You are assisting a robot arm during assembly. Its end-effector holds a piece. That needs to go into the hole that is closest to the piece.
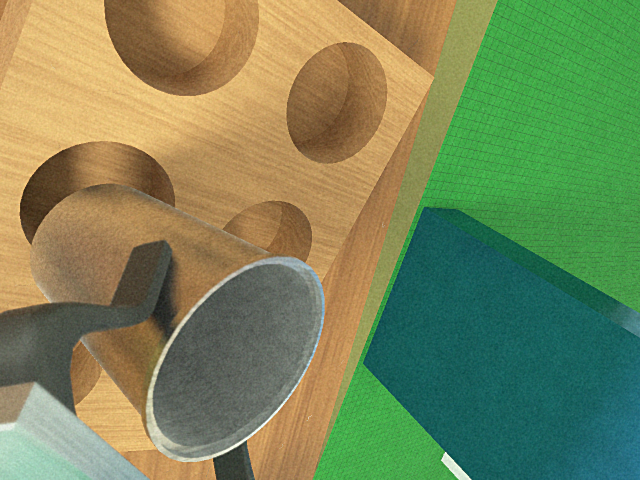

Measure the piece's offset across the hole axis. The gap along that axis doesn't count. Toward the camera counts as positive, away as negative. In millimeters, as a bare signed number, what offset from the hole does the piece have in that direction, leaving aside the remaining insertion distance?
-5

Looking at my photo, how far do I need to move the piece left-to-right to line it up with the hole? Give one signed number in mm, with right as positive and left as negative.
+5 mm

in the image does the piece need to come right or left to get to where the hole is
right

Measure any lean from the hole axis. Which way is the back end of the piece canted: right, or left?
It's canted right.

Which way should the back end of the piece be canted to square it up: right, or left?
It should be canted left.

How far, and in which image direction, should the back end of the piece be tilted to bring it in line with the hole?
15° to the left
